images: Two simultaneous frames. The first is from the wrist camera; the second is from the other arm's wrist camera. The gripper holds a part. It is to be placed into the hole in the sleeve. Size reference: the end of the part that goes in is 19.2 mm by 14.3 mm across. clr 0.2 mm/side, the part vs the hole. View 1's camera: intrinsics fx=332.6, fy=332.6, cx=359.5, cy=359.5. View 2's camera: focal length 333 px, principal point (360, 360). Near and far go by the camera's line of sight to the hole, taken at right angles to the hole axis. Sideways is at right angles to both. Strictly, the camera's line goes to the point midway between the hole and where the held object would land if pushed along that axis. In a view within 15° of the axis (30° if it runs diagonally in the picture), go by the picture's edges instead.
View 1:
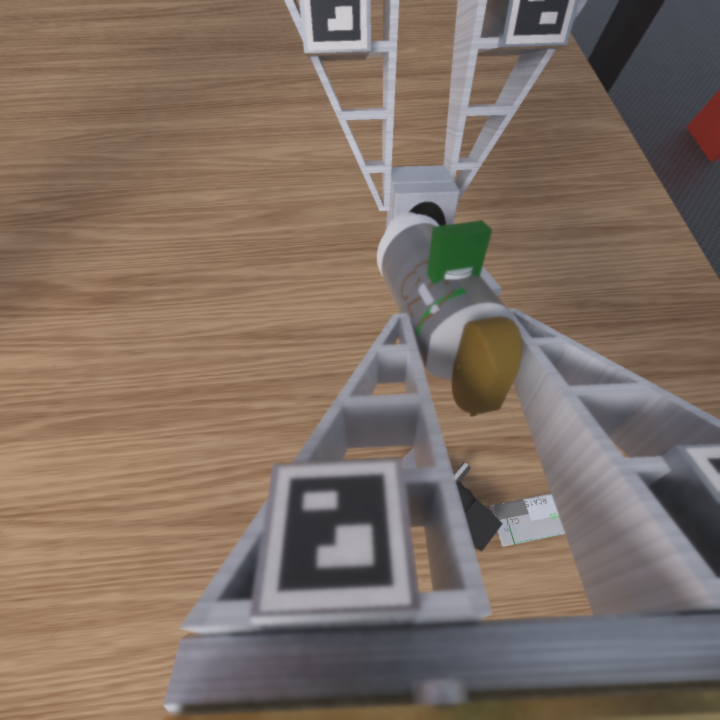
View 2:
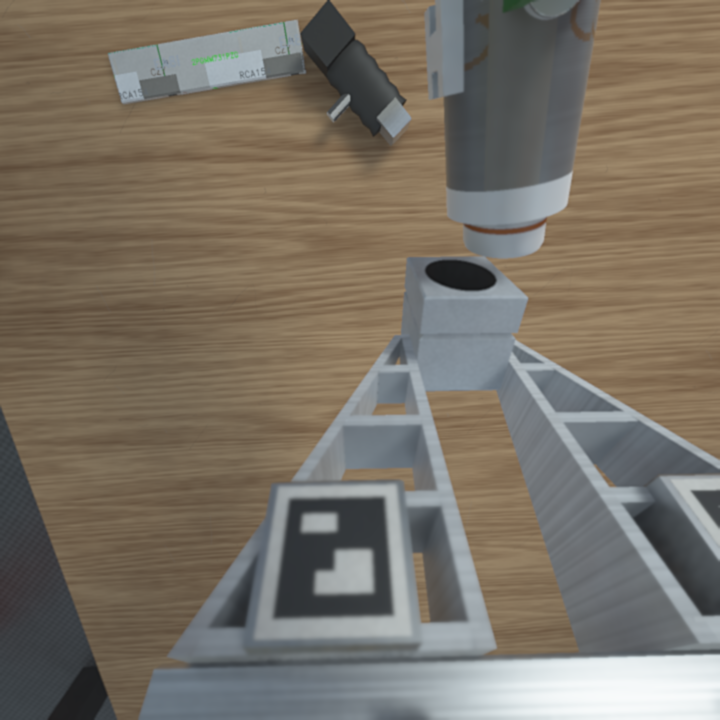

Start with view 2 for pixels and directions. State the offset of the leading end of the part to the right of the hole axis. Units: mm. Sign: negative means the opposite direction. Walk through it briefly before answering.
Tip at (500, 242), hole at (459, 273)
Gap along the axis ≈ 6.7 mm
Pushed straight in, it lands at (493, 273)
Its miss has a component of 33.5 px to the right
Scale that way ≈ 4.84 px/mm
Offset = 33.5 / 4.84 = 6.9 mm
Answer: 6.9

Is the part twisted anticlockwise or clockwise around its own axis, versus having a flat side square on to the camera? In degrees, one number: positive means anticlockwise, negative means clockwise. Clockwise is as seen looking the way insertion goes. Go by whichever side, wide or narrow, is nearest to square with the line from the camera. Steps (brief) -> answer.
Across its tip, its midline runs from (467, 248) to (534, 235)
Square to the camera, that would run from (466, 244) to (537, 239)
So it's rolled about 22° anticlockwise
Answer: 22

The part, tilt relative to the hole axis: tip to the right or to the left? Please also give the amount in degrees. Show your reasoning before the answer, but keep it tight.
Tip at (500, 242)
30 mm back along its center line: (512, 45)
If it were straight, that would be at (547, 42)
The difference has a component of 34.4 px to the left
At about 7.1 px/mm, that's 34.4 / 7.1 = 4.8 mm
Its back end leans asin(4.8 / 30) = 9° that way, so its tip points to the right
Answer: right, 9 deg

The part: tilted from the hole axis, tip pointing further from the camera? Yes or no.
yes
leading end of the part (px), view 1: (403, 241)
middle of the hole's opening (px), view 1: (423, 231)
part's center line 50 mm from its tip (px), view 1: (473, 352)
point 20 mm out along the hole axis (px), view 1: (434, 265)
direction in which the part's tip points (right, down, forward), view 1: [-0.21, -0.72, 0.66]
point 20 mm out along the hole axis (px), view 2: (477, 167)
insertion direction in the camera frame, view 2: [0.00, 0.82, 0.57]
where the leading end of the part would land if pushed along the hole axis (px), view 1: (401, 231)
